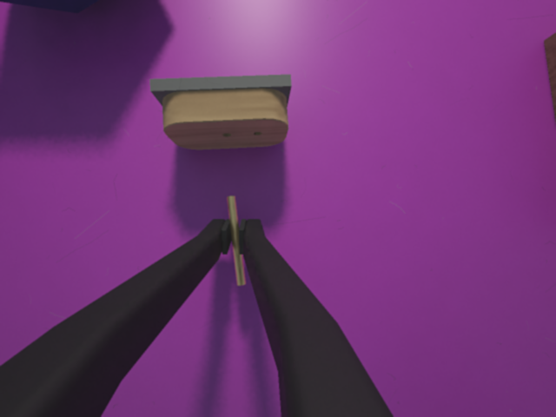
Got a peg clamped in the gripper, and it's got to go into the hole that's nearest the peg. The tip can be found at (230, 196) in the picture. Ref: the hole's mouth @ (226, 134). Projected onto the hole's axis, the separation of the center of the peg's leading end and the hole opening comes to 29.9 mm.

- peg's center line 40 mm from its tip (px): (240, 278)
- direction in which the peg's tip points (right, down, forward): [-0.13, -0.99, 0.07]
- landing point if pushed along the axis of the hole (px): (227, 137)
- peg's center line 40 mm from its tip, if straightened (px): (235, 279)
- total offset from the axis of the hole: 2.7 mm
